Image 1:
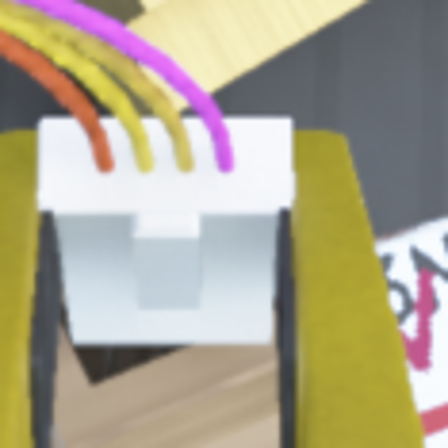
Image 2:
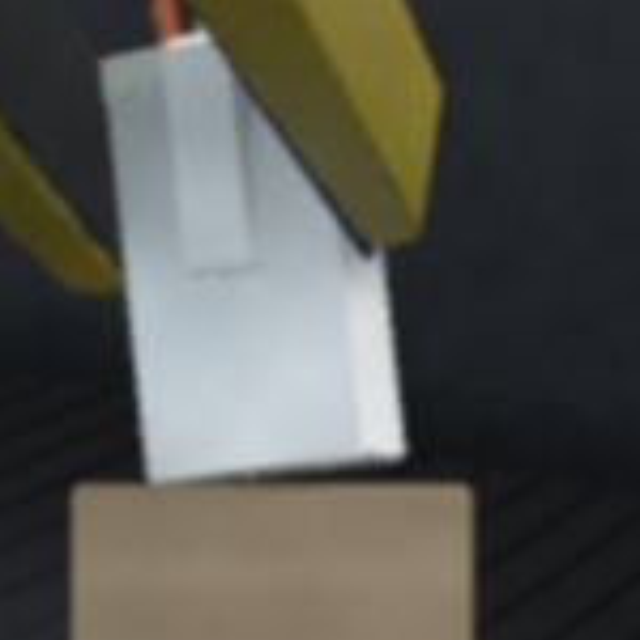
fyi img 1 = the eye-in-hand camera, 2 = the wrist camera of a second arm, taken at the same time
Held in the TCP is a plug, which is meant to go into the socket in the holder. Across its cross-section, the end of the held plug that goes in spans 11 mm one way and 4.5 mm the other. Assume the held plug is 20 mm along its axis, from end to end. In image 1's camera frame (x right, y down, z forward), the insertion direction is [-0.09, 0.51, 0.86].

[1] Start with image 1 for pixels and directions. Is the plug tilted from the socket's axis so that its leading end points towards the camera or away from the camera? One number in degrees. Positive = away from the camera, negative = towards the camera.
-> +4
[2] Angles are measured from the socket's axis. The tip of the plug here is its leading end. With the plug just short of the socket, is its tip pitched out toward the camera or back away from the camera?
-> Back away from the camera
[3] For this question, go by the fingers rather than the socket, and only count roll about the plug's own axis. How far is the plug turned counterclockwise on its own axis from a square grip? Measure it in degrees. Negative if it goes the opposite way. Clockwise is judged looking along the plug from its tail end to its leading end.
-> 0
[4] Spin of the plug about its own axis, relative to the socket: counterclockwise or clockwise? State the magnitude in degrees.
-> Clockwise, 25°
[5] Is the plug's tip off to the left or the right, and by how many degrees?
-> The right, 5°
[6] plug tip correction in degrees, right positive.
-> -5
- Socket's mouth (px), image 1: (166, 307)
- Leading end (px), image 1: (171, 305)
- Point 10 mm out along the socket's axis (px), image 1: (182, 235)
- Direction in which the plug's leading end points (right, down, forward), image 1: [0.01, 0.48, 0.88]
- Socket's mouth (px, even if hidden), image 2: (273, 491)
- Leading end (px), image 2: (276, 474)
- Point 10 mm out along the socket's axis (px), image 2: (273, 278)
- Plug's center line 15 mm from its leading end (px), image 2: (241, 157)
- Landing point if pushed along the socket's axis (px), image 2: (276, 491)
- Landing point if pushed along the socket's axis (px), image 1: (170, 311)
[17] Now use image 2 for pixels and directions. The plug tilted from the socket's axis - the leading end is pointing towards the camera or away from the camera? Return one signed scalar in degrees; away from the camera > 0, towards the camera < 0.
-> 0
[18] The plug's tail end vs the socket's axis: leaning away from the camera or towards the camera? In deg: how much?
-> 0°
